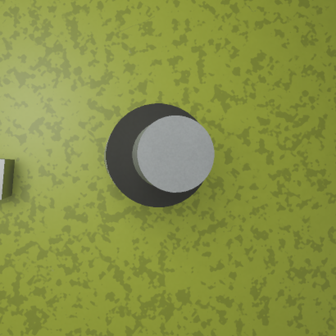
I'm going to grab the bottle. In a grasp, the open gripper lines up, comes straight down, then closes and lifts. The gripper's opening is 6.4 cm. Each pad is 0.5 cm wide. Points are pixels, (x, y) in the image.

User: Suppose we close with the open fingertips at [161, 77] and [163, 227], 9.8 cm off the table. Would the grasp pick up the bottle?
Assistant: Yes
